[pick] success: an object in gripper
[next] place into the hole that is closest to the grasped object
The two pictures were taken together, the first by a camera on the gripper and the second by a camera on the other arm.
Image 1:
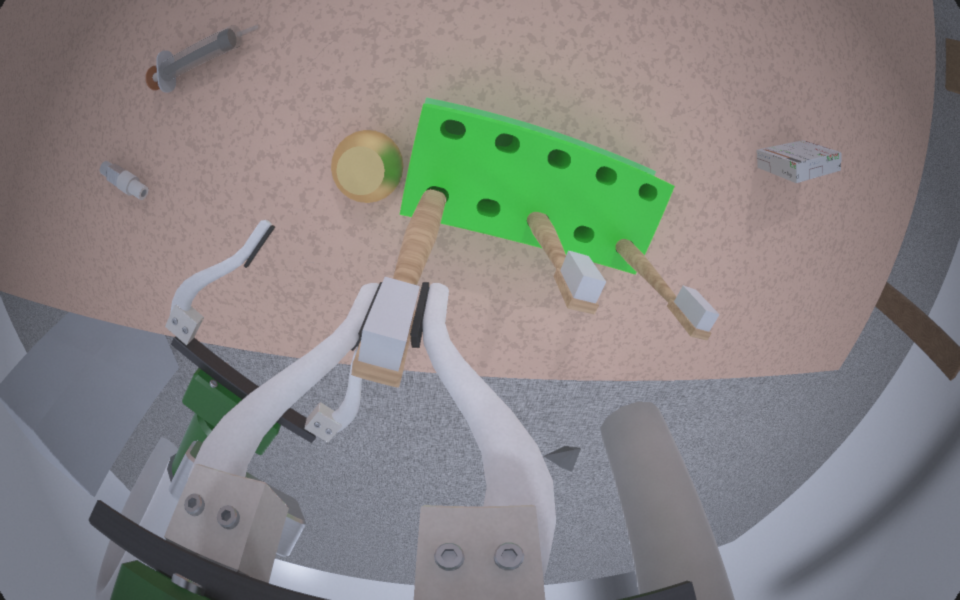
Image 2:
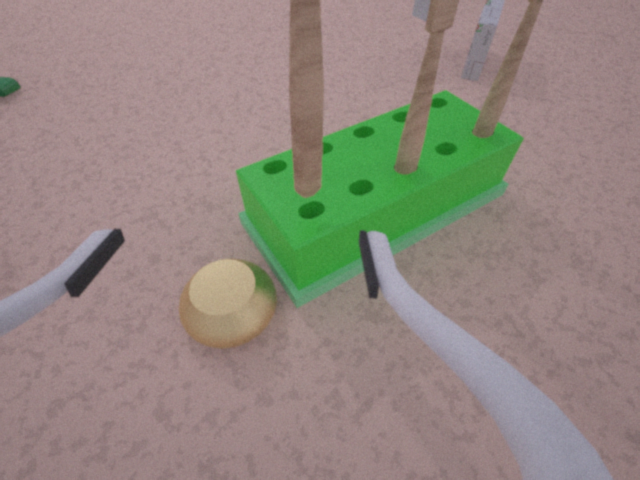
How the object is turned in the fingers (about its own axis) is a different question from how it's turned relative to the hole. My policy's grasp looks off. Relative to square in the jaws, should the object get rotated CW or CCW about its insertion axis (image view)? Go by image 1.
CCW
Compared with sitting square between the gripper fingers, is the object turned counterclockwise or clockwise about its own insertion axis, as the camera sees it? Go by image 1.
Clockwise
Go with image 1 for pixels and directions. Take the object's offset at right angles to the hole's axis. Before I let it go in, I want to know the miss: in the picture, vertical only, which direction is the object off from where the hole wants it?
Up
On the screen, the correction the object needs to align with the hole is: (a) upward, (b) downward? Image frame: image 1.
(b) downward
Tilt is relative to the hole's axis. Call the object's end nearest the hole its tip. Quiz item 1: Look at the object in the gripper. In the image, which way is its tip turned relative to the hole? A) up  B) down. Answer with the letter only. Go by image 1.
A
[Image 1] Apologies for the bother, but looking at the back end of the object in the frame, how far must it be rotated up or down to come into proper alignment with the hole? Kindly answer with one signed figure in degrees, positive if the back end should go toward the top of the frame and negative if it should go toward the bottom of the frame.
+2°
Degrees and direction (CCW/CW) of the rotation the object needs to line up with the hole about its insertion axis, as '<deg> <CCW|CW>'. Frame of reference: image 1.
4 CCW
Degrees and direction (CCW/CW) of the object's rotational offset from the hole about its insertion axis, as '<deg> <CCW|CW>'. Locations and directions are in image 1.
4 CW
